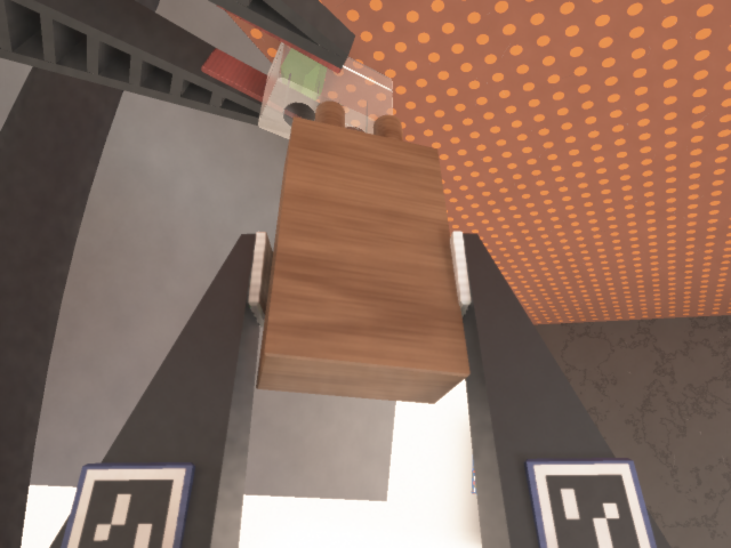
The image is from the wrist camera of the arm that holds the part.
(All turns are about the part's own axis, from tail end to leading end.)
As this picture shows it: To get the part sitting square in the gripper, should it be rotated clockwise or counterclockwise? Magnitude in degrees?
15° counterclockwise
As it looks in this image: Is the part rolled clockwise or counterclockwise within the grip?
Clockwise
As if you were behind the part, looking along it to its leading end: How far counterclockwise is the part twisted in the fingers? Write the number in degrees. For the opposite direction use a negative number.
-15
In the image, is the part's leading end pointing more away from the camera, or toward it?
Away
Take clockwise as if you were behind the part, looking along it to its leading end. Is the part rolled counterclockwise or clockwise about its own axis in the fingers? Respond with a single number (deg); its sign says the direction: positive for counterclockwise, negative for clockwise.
-15
